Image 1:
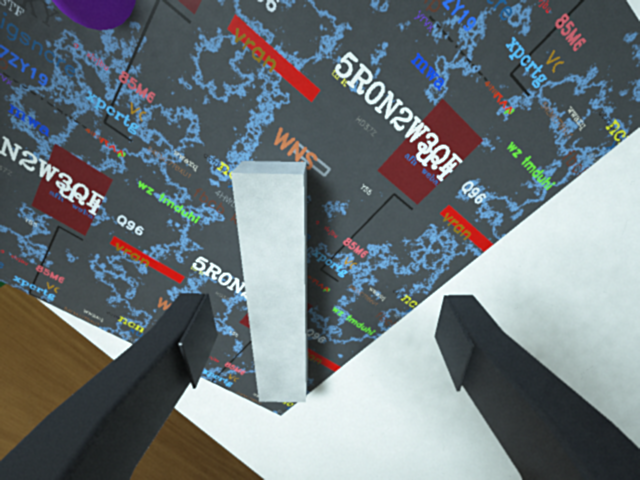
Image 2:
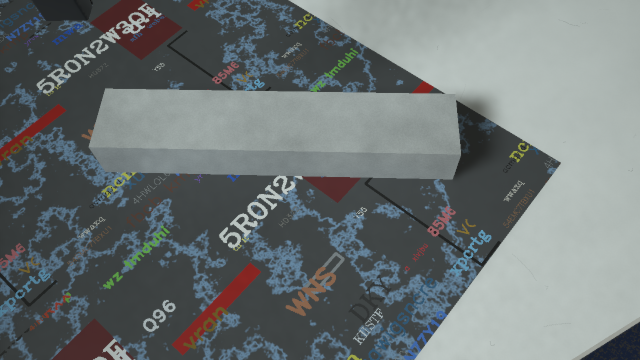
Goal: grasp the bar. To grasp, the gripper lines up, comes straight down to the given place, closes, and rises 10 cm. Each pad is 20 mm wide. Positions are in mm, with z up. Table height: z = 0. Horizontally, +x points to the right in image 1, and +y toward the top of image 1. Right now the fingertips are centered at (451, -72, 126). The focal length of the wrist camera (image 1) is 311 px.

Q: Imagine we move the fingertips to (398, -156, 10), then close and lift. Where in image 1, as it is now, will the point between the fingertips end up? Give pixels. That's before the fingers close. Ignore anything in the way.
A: (261, 296)

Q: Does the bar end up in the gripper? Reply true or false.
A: true

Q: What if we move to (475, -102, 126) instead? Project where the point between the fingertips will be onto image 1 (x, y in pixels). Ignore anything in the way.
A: (381, 371)

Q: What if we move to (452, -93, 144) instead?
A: (329, 396)

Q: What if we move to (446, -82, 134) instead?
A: (310, 352)

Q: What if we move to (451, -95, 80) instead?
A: (325, 288)

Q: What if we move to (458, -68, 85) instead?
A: (340, 249)

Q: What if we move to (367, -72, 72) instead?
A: (164, 243)

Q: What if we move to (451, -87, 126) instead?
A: (325, 344)

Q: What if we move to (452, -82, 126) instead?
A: (328, 335)
